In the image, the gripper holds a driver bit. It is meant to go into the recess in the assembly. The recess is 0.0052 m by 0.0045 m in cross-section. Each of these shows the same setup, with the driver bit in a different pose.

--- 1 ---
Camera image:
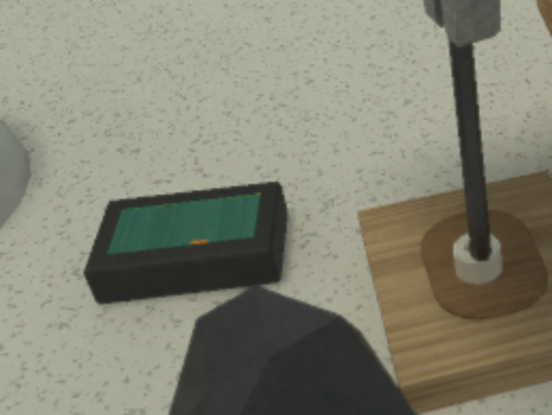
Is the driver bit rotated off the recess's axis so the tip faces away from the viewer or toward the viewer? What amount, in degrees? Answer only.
0.0°
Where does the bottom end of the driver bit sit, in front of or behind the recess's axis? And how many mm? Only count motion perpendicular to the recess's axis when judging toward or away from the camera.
4 mm in front
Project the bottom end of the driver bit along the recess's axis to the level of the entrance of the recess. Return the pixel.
[481, 256]

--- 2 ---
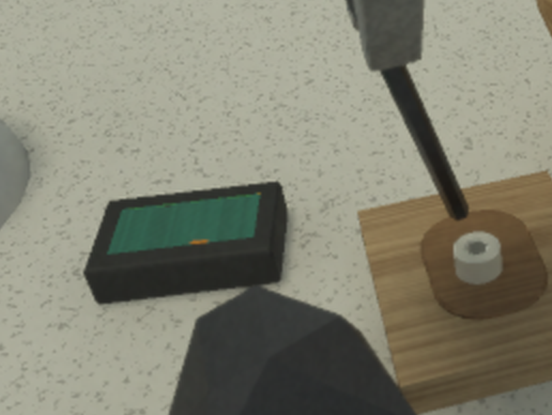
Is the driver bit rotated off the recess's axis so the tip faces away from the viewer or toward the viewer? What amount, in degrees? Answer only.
18.4° away
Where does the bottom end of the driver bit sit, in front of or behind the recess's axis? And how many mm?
0 mm
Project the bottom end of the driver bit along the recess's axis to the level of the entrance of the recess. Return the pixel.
[463, 247]

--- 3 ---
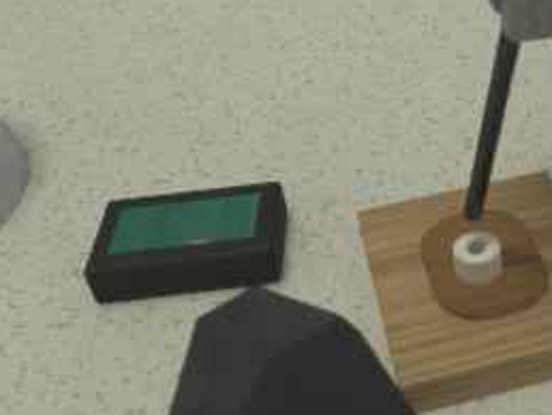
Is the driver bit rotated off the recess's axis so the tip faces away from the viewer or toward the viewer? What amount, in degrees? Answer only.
12.1° away
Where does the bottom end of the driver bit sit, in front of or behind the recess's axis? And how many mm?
4 mm behind
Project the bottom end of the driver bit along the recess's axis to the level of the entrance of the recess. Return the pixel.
[474, 235]

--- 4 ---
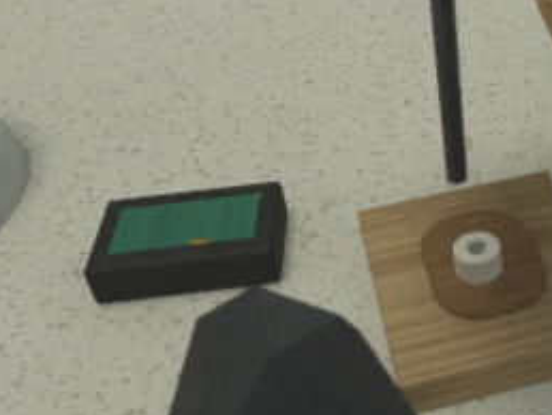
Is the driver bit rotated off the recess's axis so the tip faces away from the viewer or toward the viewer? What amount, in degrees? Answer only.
9.3° away
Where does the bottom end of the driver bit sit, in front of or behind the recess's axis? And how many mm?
9 mm in front
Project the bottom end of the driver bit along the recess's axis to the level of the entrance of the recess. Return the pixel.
[468, 274]

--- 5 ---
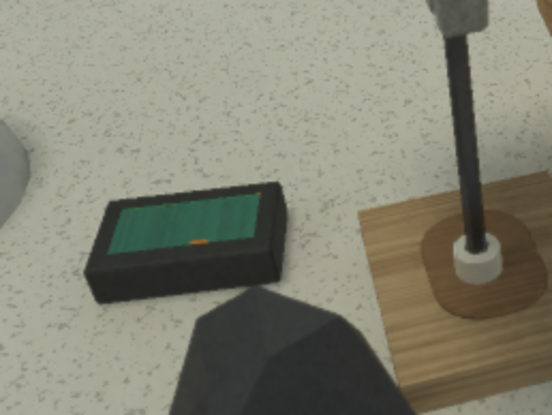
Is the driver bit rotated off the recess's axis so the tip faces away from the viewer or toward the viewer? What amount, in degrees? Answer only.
0.0°
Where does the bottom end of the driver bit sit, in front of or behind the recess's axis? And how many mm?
0 mm
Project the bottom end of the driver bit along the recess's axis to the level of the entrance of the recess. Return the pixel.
[476, 246]

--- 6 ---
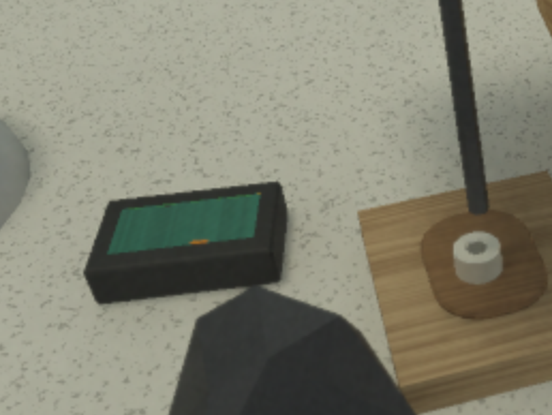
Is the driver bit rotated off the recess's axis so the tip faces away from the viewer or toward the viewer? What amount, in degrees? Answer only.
8.0° toward
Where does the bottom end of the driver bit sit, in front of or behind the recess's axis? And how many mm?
1 mm in front
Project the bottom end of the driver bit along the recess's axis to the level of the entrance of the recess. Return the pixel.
[482, 247]

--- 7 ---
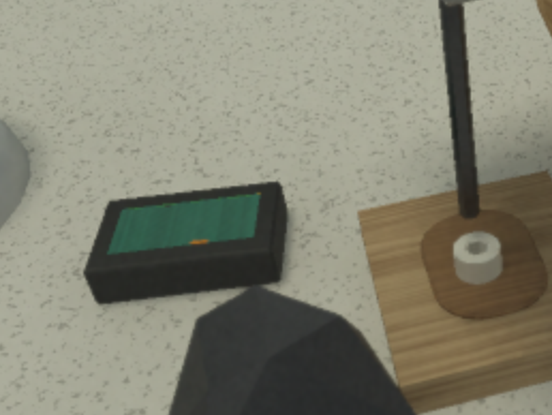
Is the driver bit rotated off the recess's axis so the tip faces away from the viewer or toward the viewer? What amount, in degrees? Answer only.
2.8° away
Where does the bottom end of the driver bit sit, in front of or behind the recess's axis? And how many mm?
5 mm behind
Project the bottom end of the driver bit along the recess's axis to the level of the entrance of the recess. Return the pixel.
[471, 234]

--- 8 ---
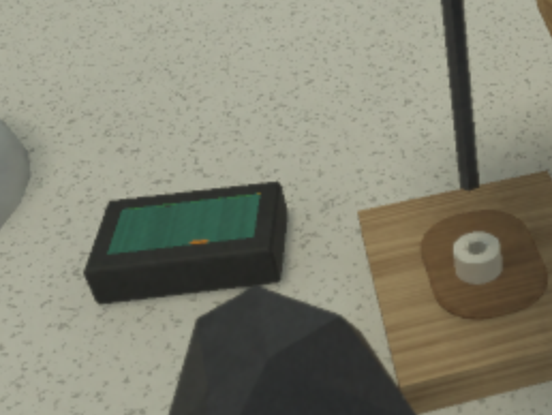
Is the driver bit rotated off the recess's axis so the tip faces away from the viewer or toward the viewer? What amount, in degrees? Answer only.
2.3° away
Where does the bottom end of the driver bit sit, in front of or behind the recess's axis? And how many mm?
0 mm
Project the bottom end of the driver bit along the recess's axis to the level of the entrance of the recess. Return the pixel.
[476, 246]
